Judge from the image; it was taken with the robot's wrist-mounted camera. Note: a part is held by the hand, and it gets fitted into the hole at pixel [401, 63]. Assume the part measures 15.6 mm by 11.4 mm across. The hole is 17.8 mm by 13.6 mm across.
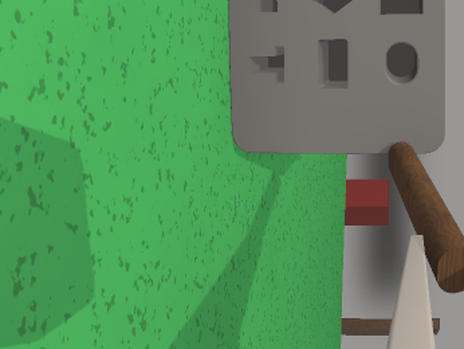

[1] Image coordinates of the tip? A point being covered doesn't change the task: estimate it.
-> [400, 158]

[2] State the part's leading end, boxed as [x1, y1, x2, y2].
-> [387, 141, 413, 174]

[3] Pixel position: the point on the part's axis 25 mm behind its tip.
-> [411, 180]

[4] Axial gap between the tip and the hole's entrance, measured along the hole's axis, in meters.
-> Hard to tell when looking along the axis: probably 0.0000 to 0.0220 m. A side view would settle it.

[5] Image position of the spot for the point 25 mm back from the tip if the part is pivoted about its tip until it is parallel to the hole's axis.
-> [401, 172]

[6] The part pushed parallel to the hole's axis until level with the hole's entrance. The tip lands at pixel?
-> [400, 157]

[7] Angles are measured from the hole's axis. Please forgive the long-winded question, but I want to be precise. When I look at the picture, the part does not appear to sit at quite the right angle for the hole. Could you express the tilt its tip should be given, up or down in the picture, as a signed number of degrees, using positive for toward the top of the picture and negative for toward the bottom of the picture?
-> -8°

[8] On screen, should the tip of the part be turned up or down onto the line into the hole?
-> down

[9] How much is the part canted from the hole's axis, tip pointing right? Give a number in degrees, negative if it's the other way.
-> -9

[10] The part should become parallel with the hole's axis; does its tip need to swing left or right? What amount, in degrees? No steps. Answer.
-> 9° right

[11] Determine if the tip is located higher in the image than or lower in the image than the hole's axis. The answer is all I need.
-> lower
